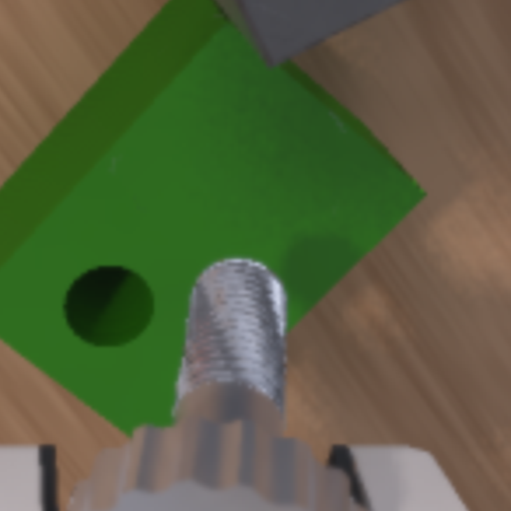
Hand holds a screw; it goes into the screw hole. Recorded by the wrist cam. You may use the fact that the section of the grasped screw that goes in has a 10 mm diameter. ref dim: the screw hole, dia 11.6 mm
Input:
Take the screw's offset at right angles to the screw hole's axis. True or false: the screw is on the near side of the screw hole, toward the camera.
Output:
True
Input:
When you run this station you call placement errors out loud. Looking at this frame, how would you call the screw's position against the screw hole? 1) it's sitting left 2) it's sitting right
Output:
2
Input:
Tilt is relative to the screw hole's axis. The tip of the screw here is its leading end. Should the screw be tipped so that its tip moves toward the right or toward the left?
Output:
Its tip should move toward the left.
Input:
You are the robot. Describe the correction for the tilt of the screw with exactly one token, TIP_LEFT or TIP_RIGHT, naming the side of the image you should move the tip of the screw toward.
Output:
TIP_LEFT
